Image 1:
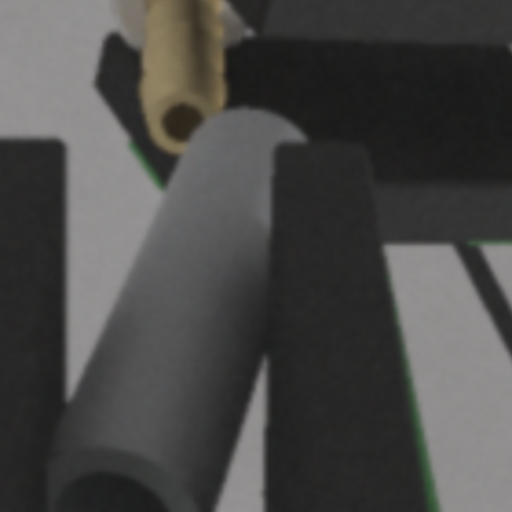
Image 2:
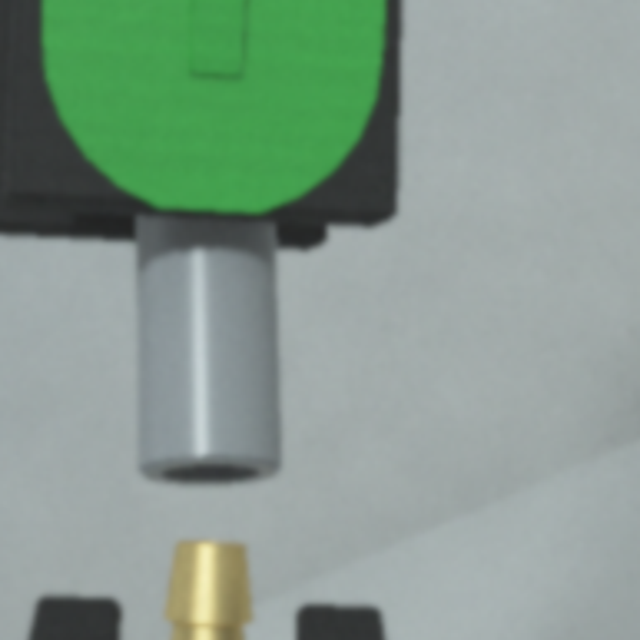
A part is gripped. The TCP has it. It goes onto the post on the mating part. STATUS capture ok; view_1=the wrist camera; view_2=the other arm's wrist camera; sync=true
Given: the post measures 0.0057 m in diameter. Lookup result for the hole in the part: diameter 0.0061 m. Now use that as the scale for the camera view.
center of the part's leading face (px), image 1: (252, 170)
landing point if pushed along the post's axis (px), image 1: (250, 138)
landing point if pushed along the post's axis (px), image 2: (208, 546)
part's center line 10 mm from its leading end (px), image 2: (207, 315)

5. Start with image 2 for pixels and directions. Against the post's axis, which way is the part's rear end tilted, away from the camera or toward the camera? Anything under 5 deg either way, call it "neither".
away

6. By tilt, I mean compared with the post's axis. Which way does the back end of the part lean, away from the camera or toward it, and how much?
Away from the camera, 12 degrees.

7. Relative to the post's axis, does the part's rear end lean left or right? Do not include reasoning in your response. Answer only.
left

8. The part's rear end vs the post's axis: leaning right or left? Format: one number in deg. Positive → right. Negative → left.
-3

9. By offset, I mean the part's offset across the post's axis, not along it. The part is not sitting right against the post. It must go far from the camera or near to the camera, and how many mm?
Far from the camera, by 5 mm.
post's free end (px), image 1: (182, 122)
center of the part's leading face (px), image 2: (210, 473)
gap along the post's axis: 4 mm
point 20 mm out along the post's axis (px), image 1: (182, 280)
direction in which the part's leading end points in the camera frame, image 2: [0.02, 0.95, -0.30]
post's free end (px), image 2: (211, 543)
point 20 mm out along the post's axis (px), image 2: (220, 227)
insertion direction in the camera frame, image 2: [-0.03, 0.99, -0.10]
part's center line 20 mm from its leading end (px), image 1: (186, 337)

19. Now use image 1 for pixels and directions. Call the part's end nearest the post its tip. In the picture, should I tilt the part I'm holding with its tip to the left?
Yes
